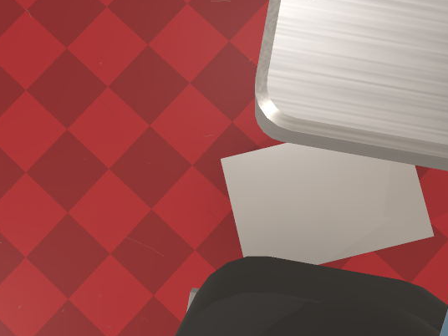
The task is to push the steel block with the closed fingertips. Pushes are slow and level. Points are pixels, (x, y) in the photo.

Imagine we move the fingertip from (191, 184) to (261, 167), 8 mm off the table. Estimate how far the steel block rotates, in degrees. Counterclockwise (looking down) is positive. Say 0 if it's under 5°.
-17
